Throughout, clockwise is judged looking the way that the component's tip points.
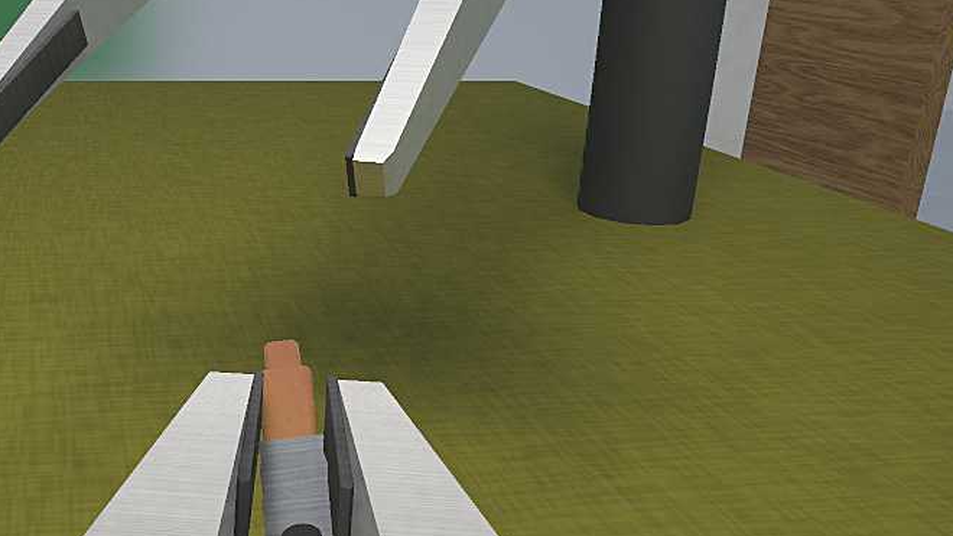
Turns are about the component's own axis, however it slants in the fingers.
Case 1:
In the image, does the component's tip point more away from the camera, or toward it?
away
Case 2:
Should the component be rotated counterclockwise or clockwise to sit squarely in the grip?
clockwise
